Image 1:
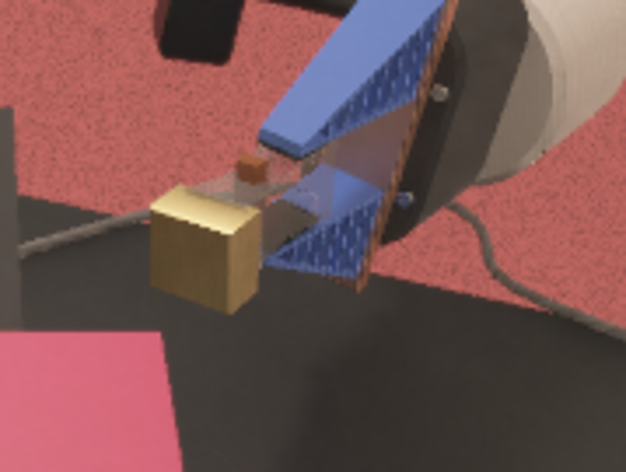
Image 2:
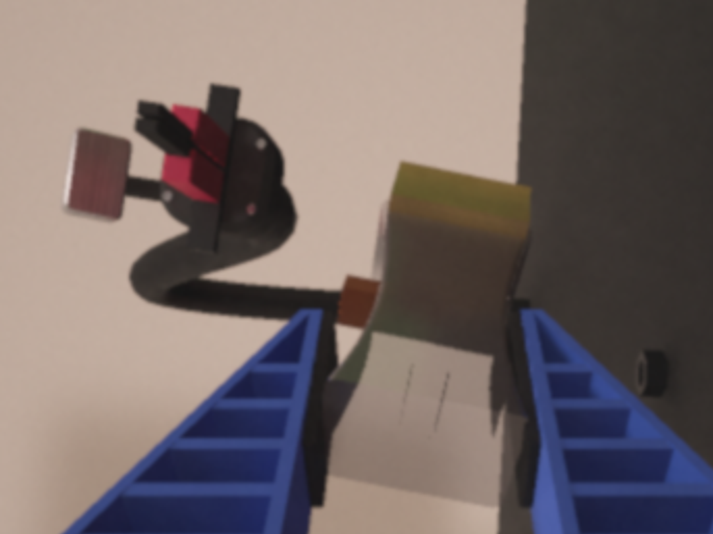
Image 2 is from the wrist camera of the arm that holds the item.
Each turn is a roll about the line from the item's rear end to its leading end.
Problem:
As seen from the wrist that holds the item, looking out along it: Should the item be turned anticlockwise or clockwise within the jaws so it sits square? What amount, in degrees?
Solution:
Anticlockwise, 9 degrees

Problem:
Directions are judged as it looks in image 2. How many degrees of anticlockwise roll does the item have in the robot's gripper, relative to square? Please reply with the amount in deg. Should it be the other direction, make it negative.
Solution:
-9

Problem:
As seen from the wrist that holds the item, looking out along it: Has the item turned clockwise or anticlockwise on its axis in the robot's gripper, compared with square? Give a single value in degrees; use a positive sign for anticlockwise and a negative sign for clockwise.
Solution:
-9
